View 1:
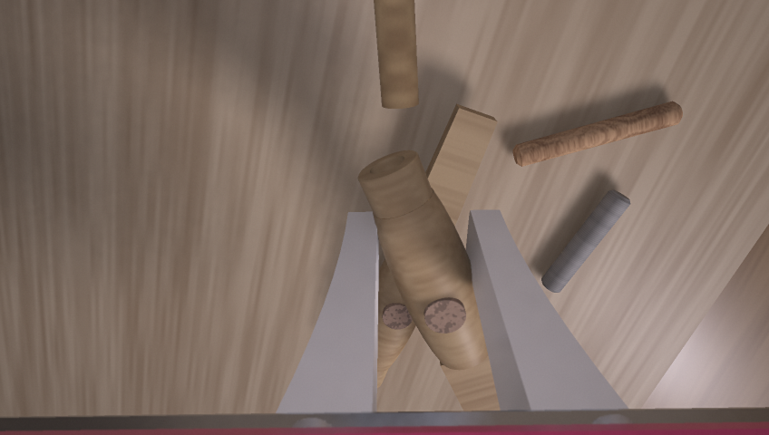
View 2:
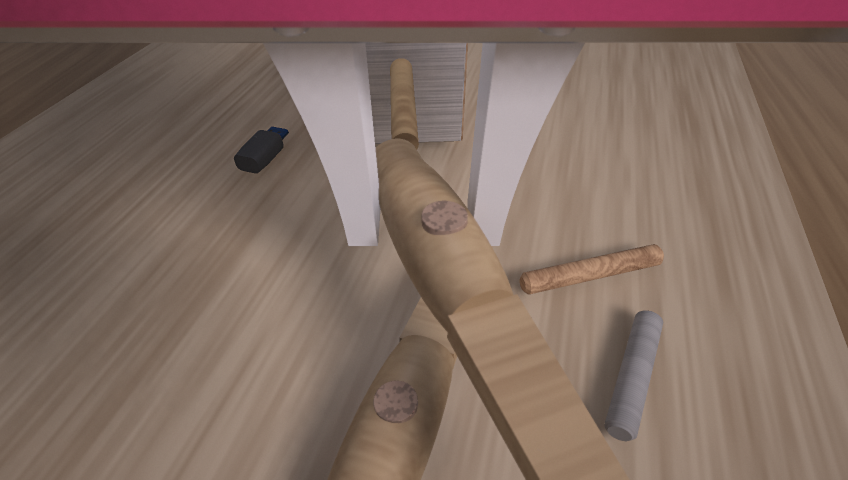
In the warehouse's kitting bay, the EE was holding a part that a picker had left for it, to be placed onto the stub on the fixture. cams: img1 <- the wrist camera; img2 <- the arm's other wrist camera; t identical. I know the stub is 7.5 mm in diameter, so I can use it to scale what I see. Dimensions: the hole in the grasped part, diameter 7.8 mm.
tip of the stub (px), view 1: (400, 104)
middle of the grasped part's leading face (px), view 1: (387, 164)
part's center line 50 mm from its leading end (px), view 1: (461, 340)
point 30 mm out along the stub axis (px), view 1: (408, 235)
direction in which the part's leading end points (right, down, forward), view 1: [-0.38, -0.84, -0.40]
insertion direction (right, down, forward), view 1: [-0.07, -0.90, -0.43]
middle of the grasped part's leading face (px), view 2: (392, 161)
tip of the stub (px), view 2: (405, 144)
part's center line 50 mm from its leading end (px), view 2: (475, 305)
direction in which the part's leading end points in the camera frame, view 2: [-0.36, -0.65, 0.67]
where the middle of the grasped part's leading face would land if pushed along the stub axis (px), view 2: (391, 136)
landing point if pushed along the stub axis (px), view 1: (382, 108)
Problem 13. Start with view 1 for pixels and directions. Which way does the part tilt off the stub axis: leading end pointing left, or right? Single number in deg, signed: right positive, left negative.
-18
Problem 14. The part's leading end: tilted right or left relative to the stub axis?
left
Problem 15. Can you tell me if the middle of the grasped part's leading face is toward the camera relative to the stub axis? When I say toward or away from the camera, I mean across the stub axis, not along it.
yes
